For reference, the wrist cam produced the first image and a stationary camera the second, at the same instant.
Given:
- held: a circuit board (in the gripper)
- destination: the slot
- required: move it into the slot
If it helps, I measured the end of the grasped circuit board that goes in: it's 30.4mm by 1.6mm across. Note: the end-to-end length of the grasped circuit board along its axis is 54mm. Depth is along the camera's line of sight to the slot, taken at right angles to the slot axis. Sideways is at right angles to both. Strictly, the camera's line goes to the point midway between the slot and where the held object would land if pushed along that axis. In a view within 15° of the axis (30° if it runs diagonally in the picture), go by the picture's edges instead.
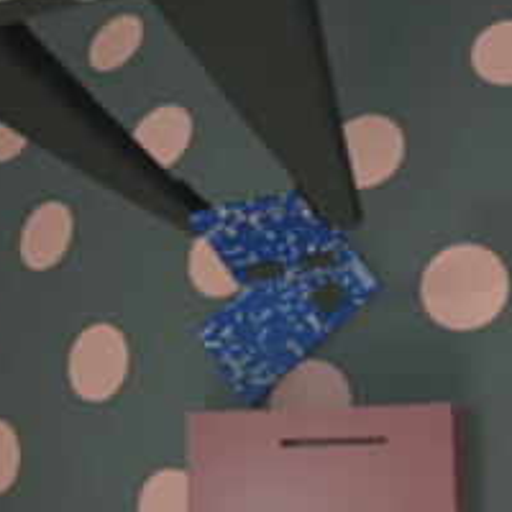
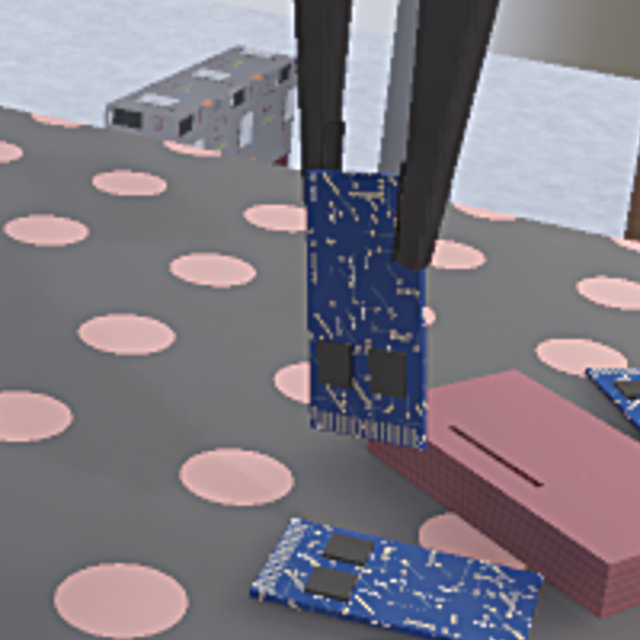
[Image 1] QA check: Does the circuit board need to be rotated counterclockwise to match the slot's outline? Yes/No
No

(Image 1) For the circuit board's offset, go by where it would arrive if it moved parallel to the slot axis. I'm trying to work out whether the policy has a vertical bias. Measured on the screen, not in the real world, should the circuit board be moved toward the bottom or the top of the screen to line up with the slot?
Bottom

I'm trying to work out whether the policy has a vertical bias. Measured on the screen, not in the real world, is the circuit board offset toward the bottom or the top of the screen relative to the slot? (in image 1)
Top

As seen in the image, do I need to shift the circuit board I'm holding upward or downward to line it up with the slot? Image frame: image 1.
downward

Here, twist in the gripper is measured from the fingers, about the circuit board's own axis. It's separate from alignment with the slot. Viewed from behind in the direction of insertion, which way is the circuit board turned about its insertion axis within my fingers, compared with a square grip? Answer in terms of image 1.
Anticlockwise

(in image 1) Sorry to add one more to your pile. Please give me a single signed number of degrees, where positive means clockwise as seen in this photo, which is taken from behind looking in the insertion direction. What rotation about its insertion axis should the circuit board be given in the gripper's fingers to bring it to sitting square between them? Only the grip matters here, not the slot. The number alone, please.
13

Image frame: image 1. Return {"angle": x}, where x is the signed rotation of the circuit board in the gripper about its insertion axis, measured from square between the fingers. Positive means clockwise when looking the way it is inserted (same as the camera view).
{"angle": -13}

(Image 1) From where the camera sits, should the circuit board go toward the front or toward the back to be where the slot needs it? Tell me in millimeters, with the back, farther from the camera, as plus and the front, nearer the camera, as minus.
-25 mm

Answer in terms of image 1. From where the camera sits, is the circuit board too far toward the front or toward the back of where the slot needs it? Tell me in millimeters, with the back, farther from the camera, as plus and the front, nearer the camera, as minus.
+25 mm

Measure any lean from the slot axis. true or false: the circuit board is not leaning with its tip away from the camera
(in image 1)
false

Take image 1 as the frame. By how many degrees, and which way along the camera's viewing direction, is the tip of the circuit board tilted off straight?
14° away from the camera

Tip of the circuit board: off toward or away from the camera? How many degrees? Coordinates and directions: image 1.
Away, 14°
